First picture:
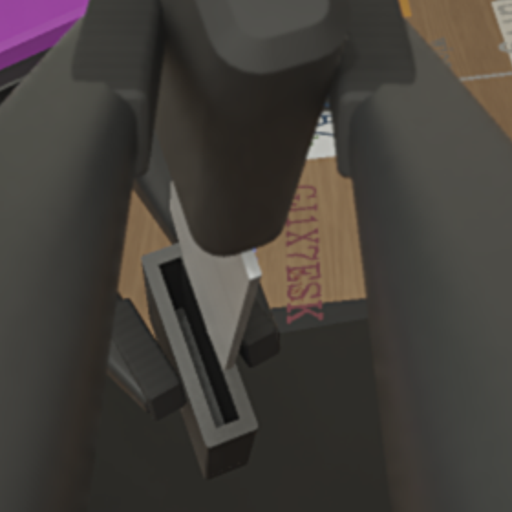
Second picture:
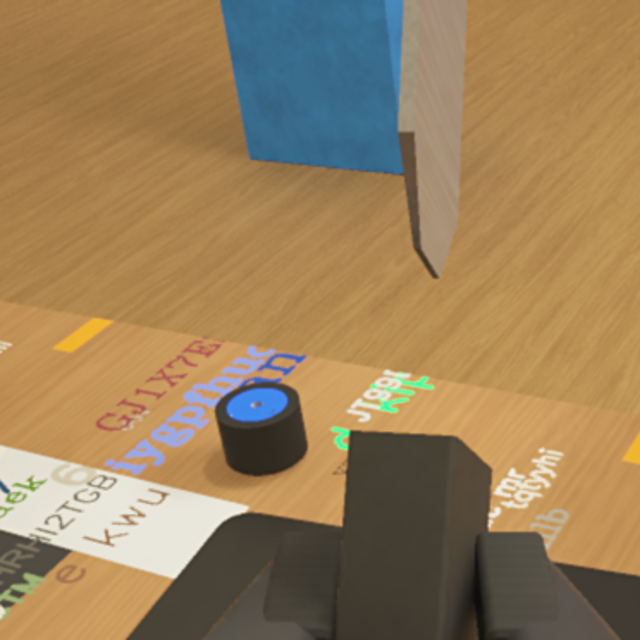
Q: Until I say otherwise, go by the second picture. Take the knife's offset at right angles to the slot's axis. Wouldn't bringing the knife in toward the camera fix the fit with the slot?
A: No
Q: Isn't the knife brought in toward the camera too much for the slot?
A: Yes
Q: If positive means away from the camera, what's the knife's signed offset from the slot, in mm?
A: -2.5 mm
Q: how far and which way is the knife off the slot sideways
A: 1.5 mm left
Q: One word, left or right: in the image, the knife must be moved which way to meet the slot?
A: right
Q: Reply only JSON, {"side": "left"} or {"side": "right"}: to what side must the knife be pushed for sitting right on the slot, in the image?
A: {"side": "right"}
